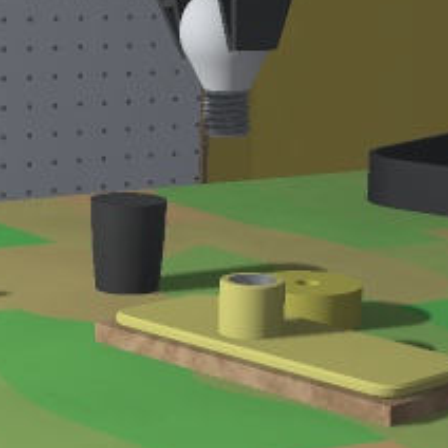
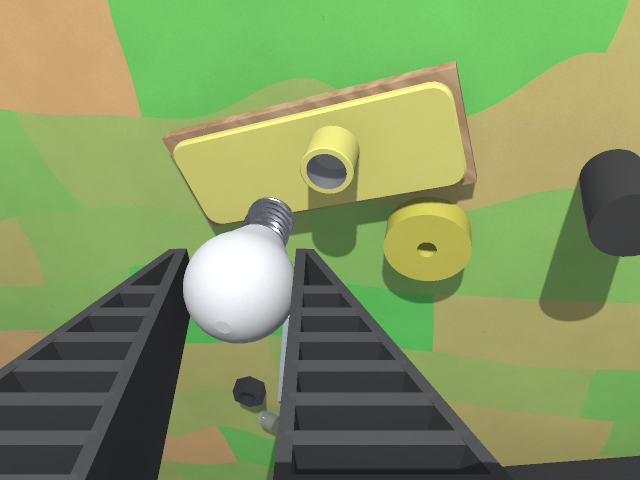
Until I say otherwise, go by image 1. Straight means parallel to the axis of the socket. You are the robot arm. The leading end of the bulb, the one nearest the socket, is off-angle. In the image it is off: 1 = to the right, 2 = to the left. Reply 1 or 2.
1
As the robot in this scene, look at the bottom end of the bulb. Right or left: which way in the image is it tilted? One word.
right
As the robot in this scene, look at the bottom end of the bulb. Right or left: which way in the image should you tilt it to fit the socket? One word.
left
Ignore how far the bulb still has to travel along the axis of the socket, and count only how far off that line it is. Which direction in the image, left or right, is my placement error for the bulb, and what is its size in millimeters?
Left, 7.8 mm
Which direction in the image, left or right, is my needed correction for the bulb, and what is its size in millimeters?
Right, 7.8 mm
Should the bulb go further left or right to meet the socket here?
right
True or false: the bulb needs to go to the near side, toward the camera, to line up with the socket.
False
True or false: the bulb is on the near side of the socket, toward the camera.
True
